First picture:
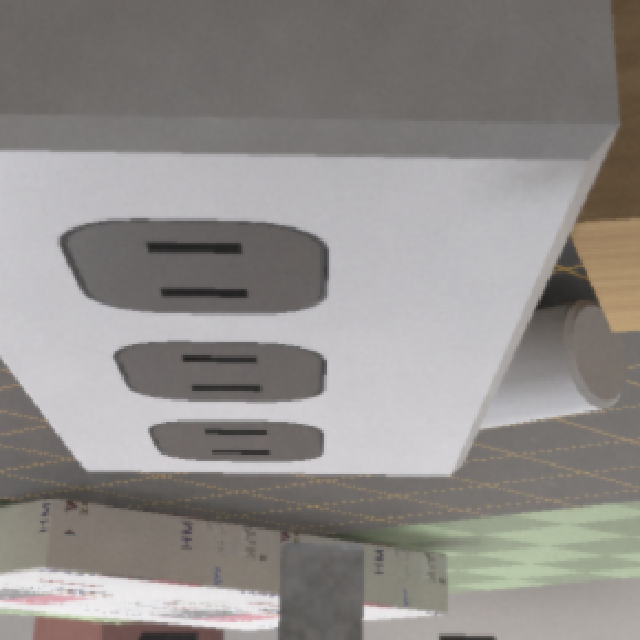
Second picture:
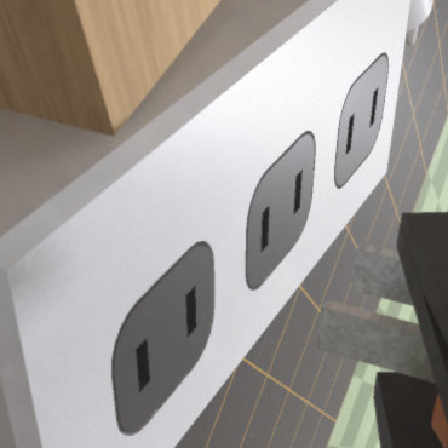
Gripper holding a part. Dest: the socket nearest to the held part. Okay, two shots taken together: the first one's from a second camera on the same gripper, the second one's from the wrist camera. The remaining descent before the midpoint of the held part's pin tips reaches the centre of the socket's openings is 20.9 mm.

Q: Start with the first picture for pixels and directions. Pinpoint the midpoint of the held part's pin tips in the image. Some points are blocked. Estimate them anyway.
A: (322, 550)
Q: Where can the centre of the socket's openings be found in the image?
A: (199, 271)
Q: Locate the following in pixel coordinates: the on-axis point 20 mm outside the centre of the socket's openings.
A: (185, 525)
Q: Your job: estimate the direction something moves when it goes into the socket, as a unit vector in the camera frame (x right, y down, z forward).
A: [0.01, -0.89, 0.46]
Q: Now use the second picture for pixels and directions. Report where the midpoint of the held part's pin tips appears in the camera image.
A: (338, 294)
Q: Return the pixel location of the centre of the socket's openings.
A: (168, 337)
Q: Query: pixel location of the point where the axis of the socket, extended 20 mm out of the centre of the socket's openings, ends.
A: (306, 385)
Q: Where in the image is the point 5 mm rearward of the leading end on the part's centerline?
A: (378, 304)
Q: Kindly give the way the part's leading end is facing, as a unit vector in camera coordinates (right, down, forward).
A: [-0.90, -0.27, 0.35]
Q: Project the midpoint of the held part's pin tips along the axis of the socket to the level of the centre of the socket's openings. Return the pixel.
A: (187, 249)
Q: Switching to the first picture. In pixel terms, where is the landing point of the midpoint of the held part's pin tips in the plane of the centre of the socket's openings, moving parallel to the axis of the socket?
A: (327, 293)
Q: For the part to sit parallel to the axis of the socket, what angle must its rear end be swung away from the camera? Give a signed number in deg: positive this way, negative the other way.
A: -3
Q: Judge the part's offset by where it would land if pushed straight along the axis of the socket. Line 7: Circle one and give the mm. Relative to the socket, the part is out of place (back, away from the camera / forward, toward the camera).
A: Back, away from the camera, 5.5 mm
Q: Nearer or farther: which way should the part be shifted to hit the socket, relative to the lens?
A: Nearer
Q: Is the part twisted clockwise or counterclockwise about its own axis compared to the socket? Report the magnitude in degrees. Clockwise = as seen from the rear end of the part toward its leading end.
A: 0 deg
